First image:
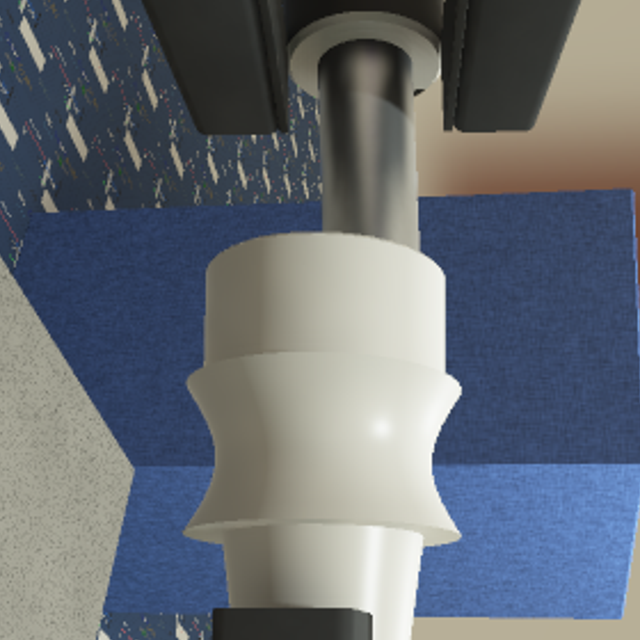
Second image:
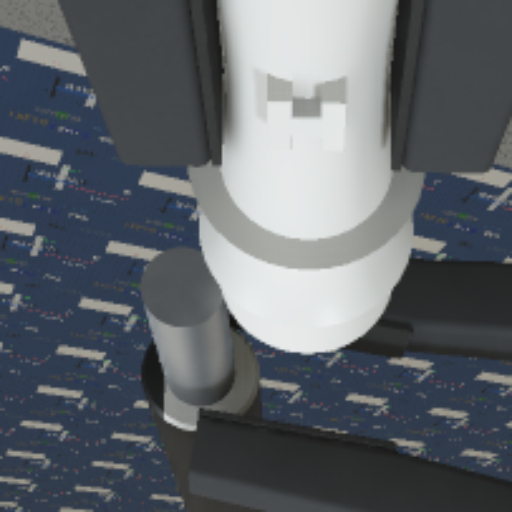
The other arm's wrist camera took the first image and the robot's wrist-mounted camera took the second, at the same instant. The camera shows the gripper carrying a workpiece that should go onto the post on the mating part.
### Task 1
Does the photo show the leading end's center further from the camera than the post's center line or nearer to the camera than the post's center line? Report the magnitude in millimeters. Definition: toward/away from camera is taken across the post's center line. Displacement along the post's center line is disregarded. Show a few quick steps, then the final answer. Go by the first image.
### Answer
The first image: leading end at [326, 278], post at [373, 325]
The second image: leading end at [306, 271], post at [182, 287]
Let g be the gap along the axis, d the offset away from the first image's camera, and s the offset to the right in the first image
s ≈ -4.2 mm
In the first image it looks -4.0 mm out along the axis: 0.94 g + 0.33 d + 0.01 s = -4.0
In the second image it looks 14.4 mm across the axis (right is positive): -0.93 d - 0.36 s = 14.4
Solving: g = 0.7 mm, d = -13.9 mm
Final answer: Nearer, 13.9 mm
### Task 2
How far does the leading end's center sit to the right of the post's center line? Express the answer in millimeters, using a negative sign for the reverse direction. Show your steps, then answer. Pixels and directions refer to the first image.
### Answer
Leading end at [326, 278], post at [373, 325]
Gap along the axis ≈ 0.6 mm
Pushed straight on, it lands at [326, 271]
Its miss has a component of 45.2 px to the left
Scale that way ≈ 10.81 px/mm
Offset = 45.2 / 10.81 = 4.2 mm
Final answer: -4.2
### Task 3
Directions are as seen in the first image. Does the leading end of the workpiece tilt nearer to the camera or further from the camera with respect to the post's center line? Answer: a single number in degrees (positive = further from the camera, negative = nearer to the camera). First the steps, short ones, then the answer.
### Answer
If it were straight, the workpiece would be seen about 68° from end-on
It's seen about 70° from end-on
Its tail end leans 70 - 68 = 2° further from the camera, so its leading end points nearer to the camera
Final answer: -2
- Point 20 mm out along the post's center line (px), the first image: [380, 524]
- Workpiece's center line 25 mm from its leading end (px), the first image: [322, 568]
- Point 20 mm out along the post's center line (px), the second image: [164, 198]
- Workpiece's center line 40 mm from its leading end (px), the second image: [307, 32]
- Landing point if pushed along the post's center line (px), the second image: [306, 274]
